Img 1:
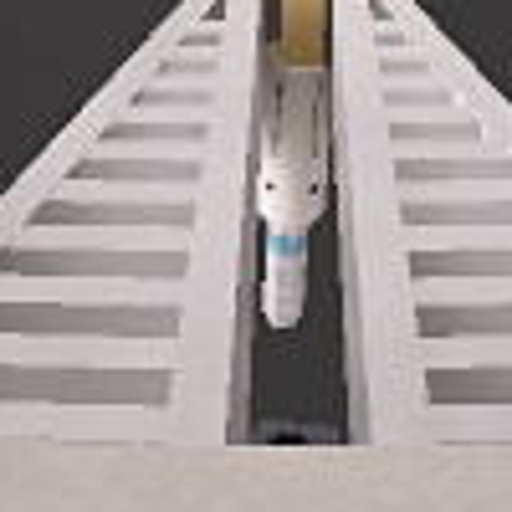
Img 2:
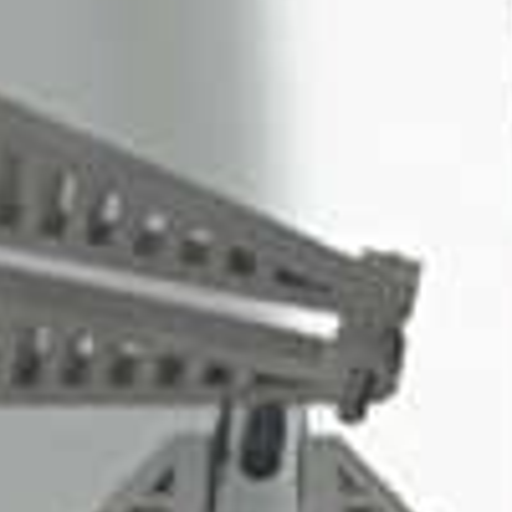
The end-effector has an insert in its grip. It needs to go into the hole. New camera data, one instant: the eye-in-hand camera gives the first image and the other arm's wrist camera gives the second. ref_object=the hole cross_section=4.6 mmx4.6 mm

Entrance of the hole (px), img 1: (289,444)
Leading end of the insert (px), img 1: (281,322)
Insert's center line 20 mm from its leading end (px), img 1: (292,157)
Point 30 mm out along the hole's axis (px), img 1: (282,205)
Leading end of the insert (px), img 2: (349,417)
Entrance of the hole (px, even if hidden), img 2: (267,420)
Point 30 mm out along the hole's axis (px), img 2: (282,352)
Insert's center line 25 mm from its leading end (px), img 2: (367,352)
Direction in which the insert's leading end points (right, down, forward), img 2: [-0.16, 0.36, -0.92]
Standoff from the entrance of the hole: 10 mm
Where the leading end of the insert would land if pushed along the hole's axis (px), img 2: (348,443)
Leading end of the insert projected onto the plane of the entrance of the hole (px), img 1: (284,393)

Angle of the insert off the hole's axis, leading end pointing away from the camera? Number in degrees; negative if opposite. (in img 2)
4

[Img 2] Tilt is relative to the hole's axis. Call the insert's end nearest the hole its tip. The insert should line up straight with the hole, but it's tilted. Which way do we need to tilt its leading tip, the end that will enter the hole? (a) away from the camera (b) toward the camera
b

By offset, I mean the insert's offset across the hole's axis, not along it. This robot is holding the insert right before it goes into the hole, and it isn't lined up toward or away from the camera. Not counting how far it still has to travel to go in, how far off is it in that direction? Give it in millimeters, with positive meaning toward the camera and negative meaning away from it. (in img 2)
-2 mm

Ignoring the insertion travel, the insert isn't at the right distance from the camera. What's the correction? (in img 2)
Bring it closer to the camera.

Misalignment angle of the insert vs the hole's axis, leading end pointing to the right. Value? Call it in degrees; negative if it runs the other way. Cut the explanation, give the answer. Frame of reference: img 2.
-5

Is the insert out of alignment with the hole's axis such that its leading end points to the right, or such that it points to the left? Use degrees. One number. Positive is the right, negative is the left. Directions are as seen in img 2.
-5

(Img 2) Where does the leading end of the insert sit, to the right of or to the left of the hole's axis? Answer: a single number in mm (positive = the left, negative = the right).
-10

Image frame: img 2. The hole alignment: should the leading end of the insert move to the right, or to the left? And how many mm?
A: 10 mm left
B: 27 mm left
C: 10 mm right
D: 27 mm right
A

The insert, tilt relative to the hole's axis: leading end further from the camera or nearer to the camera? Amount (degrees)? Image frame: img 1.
4° nearer

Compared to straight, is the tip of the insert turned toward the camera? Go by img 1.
Yes
